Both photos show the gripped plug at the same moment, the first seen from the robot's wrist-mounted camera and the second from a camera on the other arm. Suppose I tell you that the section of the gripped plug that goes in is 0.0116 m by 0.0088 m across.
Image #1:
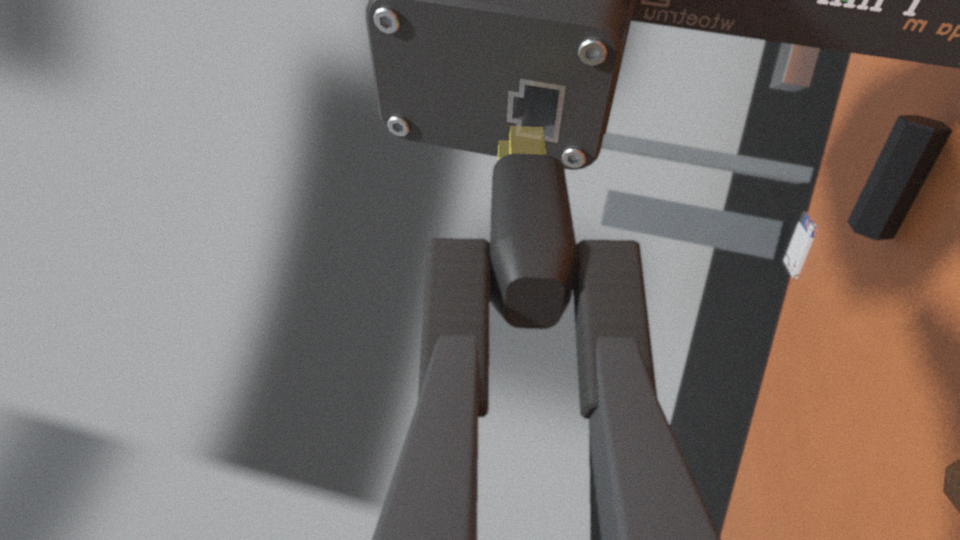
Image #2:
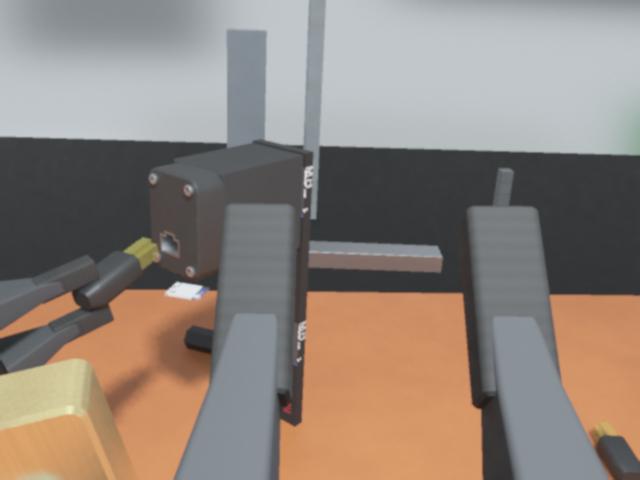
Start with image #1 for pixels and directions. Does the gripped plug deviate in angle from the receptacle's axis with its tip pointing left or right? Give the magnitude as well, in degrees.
left, 11°
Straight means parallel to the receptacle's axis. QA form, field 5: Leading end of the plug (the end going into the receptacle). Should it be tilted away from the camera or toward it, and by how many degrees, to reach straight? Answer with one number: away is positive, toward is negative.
-13°
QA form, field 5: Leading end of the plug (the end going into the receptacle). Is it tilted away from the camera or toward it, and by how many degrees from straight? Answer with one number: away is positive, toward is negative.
13°
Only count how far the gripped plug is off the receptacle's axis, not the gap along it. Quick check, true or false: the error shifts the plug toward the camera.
False
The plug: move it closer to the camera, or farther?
Closer
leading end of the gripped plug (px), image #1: [524, 151]
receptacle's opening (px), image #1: [539, 111]
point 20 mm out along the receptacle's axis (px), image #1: [519, 173]
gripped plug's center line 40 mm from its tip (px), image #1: [532, 277]
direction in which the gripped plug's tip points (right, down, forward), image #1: [0.03, -0.65, 0.76]
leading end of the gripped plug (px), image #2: [149, 247]
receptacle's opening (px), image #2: [169, 245]
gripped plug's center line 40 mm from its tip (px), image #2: [91, 292]
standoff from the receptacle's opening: 10 mm
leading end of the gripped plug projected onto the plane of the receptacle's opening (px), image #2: [166, 242]
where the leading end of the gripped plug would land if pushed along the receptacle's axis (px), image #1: [534, 121]
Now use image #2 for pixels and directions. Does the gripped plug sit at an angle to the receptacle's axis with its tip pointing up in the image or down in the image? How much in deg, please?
up, 16°
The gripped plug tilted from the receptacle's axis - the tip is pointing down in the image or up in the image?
up
